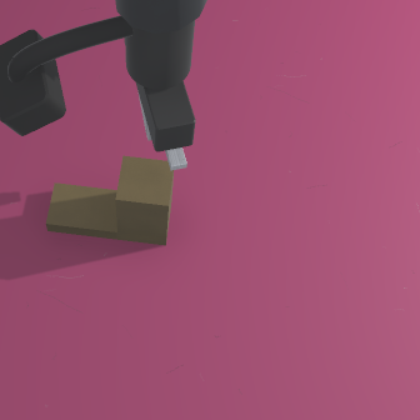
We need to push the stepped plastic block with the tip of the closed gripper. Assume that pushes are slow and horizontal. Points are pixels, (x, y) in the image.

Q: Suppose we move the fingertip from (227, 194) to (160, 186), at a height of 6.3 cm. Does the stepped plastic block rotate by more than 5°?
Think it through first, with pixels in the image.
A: In the image, it goes mostly left.
The center of mass is at (131, 204). Projected to the push's height, it's at (131, 183).
The push's line passes through the center of mass.
Pushing left, through the center of mass, slides it with almost no turn.
Answer: No.
